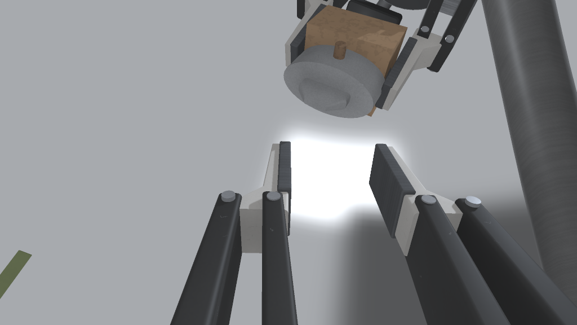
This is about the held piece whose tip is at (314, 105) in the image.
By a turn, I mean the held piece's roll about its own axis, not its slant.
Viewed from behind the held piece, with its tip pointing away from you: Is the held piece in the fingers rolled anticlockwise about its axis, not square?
No
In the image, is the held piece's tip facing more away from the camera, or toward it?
Toward
